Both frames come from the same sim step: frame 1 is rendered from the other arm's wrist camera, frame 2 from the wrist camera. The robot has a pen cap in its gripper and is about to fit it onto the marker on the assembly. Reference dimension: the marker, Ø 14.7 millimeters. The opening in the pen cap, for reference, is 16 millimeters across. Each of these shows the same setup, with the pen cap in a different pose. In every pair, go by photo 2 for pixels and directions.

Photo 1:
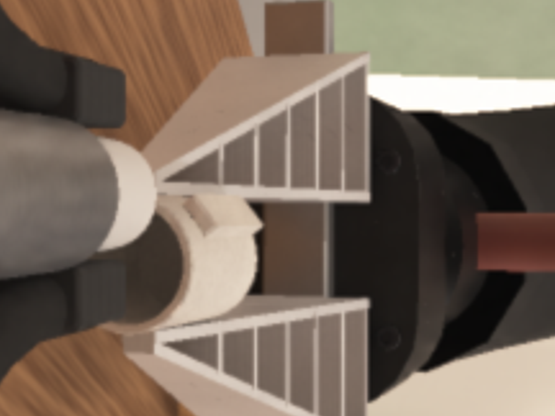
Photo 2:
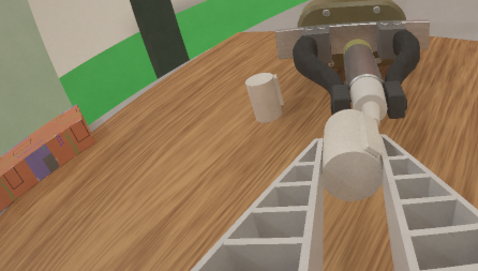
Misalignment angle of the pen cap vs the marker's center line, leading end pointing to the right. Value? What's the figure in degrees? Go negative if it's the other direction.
+1

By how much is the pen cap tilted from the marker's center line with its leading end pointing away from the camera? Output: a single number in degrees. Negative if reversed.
+2

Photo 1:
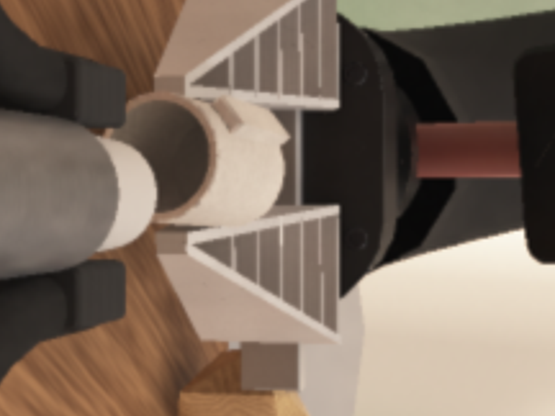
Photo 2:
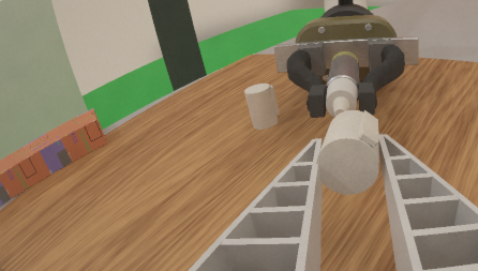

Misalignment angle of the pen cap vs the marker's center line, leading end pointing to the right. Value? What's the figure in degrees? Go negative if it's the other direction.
+4

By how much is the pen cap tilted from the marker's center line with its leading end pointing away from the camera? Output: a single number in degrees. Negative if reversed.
+5

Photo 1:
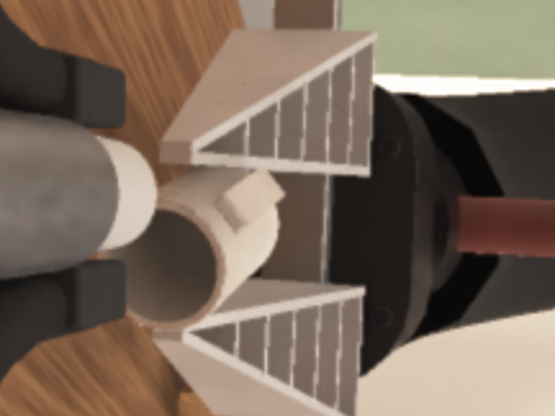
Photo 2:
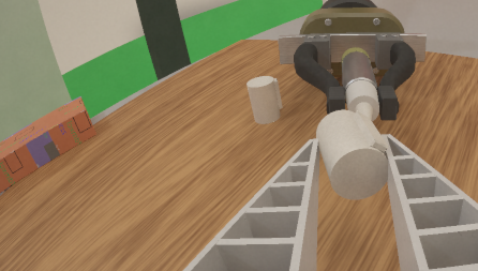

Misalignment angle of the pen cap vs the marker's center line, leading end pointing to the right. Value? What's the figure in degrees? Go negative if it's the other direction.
-12

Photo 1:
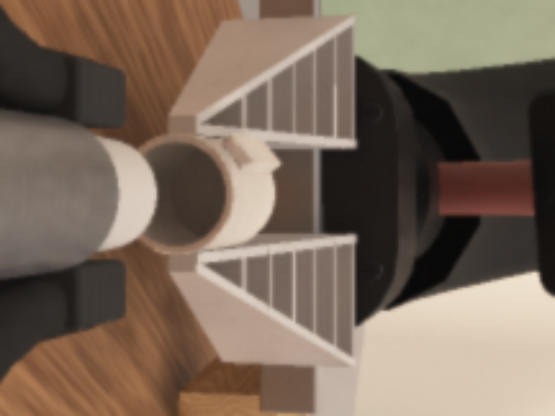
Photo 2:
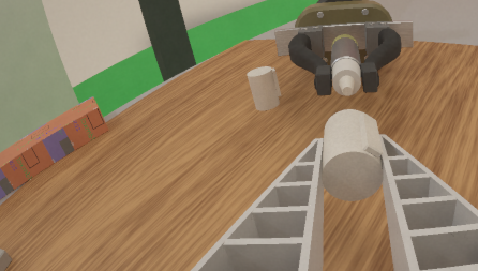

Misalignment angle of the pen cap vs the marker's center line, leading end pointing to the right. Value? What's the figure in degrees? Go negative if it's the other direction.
0

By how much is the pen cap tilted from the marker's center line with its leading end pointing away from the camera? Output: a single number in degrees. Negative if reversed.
-1

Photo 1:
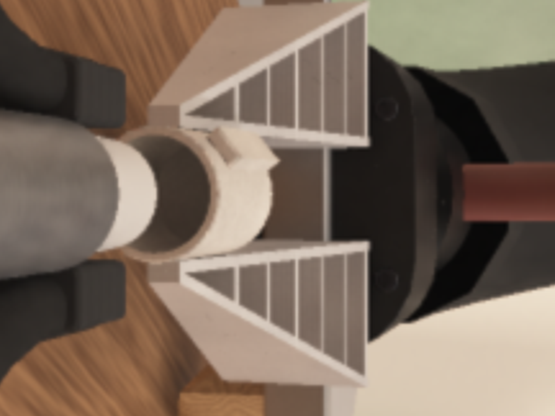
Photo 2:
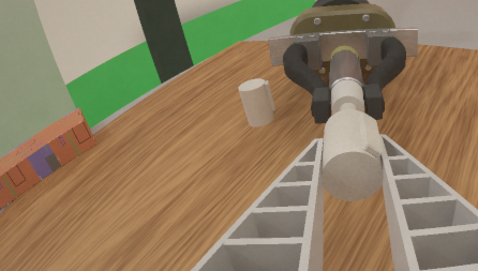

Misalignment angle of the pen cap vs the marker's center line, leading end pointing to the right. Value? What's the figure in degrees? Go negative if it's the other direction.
0

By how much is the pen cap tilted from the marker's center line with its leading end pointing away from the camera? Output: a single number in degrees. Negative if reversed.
0

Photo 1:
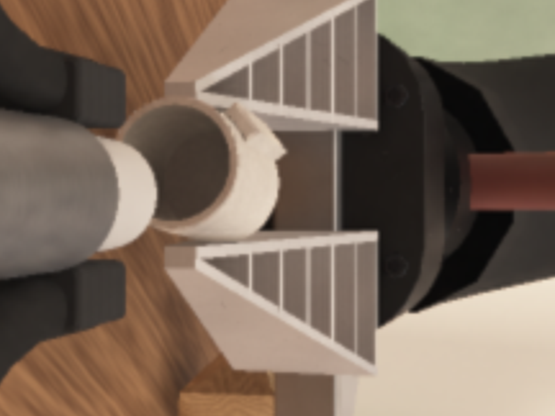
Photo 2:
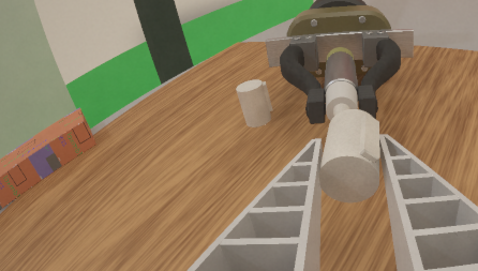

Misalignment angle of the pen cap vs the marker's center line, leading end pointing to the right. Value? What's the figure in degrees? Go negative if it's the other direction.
+6

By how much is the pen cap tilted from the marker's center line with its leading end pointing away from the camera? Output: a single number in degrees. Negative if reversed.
-3
